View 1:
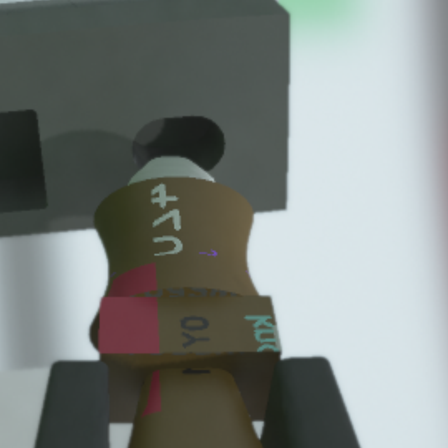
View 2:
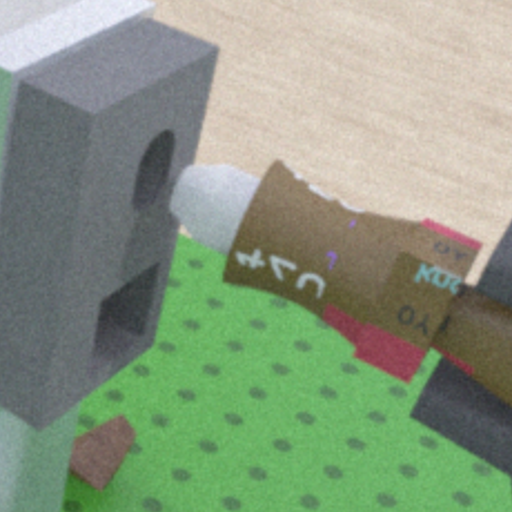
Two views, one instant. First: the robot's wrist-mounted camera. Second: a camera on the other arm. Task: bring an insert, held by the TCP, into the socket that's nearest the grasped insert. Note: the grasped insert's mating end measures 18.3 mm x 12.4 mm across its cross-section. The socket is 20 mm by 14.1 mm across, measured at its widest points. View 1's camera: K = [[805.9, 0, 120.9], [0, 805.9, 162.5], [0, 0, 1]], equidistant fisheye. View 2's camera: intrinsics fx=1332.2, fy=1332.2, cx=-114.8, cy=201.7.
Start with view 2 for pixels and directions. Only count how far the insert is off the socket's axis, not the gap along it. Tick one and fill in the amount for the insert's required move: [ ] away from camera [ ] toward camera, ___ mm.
Toward camera, 4 mm

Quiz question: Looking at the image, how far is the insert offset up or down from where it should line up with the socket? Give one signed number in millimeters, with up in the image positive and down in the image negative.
-1 mm

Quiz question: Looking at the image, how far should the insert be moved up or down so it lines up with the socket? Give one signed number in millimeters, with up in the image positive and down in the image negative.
+1 mm

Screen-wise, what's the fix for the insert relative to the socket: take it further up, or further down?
Take it further up on the screen.

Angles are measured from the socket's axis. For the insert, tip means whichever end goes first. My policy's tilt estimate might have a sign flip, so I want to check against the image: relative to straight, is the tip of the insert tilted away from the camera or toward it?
The tip is tilted toward the camera.

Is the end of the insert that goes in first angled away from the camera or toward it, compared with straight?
toward
